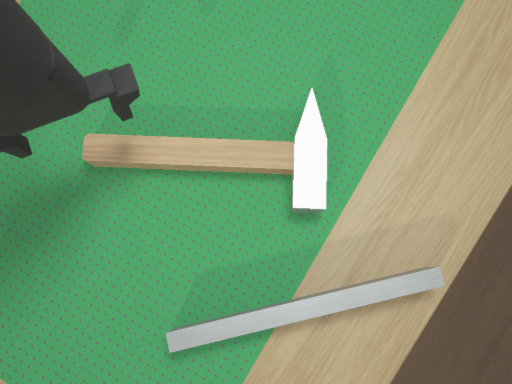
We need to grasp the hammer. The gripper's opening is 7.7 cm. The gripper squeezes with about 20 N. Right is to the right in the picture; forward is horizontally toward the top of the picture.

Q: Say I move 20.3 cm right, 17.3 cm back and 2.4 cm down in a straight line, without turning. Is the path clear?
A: Yes
